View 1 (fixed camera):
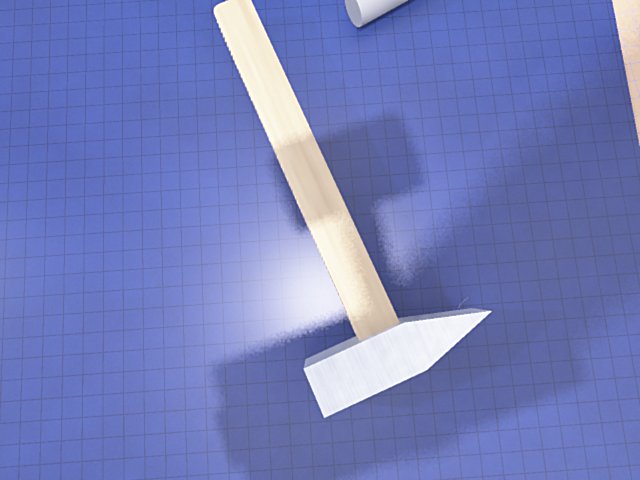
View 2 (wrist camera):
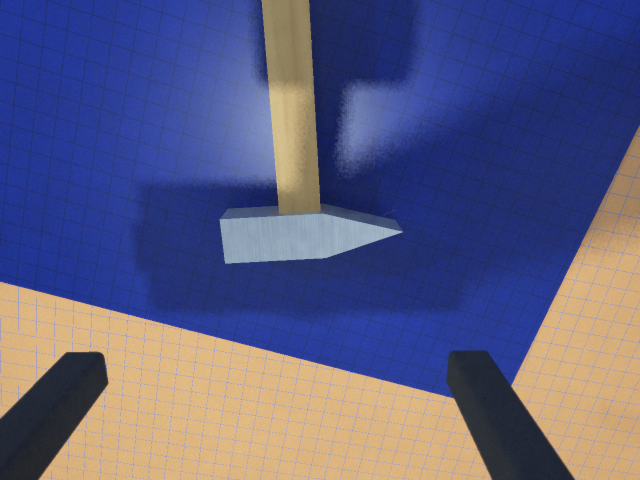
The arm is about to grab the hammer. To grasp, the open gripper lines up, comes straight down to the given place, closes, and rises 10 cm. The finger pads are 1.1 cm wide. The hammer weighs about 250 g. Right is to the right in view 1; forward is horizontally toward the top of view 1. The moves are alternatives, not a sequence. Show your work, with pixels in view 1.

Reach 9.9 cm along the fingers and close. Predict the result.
Open fingertips: (291, 413) and (482, 337)
Their height above the table: 1.0 cm
Way in: clear.
The fingers overlap it by 1.1 cm from their tips.
They meet a corner or a slope.
That's too steep for friction to hold.
Answer: It slips out as the fingers close.

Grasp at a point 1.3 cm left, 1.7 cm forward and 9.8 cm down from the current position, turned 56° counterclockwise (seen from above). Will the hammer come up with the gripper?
Open fingertips: (334, 442) and (378, 237)
Their height above the table: 1.1 cm
Way in: clear.
The fingers overlap it by 1.0 cm from their tips.
Width at the pads: 6.5 cm
Once gripped, the pads press on it about 15° from head-on.
Weight: about 250 g
Center of mass: (371, 329), 0.7 cm horizontally from the middle of where it's gripped
The pads can hold that.
Answer: Yes
